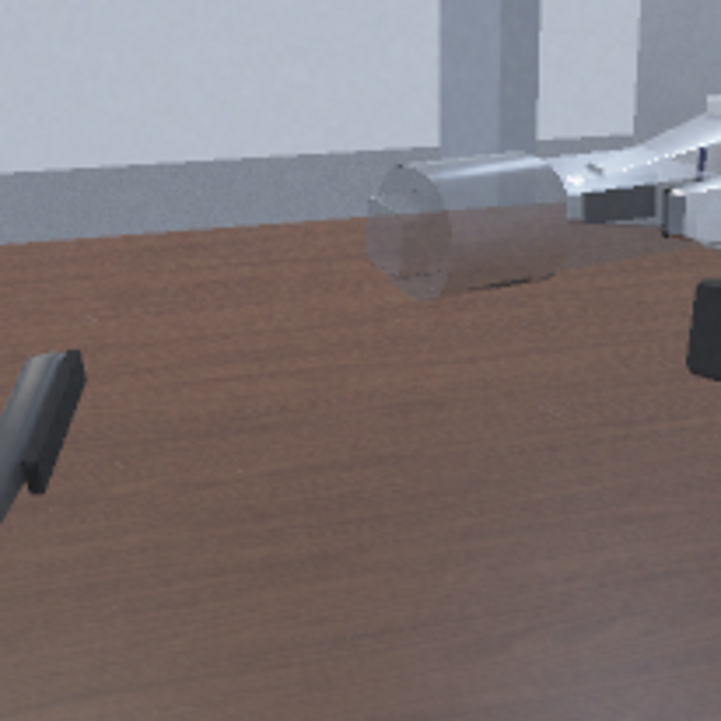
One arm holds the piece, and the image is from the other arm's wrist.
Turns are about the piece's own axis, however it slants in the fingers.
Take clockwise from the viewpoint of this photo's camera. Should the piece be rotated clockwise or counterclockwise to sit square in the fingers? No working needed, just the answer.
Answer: Counterclockwise
